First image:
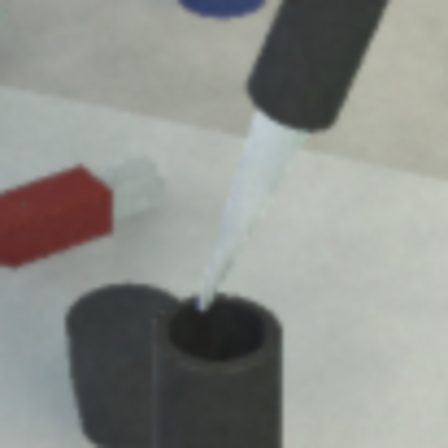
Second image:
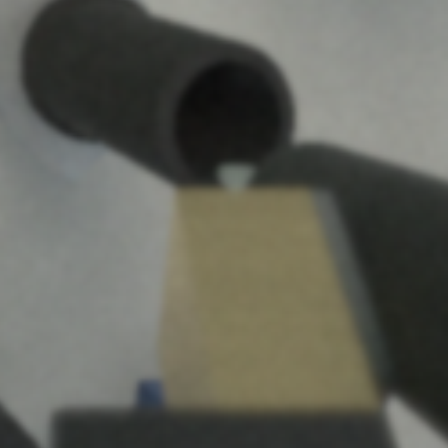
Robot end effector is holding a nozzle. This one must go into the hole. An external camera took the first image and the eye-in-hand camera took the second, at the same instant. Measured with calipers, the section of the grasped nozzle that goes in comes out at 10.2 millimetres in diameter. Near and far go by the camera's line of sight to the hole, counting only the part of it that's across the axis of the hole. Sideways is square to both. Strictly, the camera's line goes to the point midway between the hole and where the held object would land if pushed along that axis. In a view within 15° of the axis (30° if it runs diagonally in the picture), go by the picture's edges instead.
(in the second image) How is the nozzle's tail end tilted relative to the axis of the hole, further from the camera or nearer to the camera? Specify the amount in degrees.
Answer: 20° nearer

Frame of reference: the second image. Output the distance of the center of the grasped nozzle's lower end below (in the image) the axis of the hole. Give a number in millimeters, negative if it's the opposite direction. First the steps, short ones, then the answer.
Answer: Tip at (225, 173), hole at (228, 123)
Gap along the axis ≈ 0.5 mm
Pushed straight in, it lands at (224, 172)
Its miss has a component of 46.6 px toward the bottom of the picture
Scale that way ≈ 7.33 px/mm
Offset = 46.6 / 7.33 = 6.4 mm
Answer: 6.4

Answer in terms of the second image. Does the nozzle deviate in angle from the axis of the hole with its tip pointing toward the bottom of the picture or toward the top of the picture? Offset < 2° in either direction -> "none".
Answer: none
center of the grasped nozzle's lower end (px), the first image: (202, 306)
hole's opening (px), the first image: (217, 330)
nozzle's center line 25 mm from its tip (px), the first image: (252, 190)
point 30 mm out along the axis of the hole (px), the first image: (217, 180)
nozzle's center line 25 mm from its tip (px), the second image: (272, 199)
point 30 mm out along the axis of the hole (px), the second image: (365, 183)
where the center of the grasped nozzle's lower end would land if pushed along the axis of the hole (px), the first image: (202, 309)

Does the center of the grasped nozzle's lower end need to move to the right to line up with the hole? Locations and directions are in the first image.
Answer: yes

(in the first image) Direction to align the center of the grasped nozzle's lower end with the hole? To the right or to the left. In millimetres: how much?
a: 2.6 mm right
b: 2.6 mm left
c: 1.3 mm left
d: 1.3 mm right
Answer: a
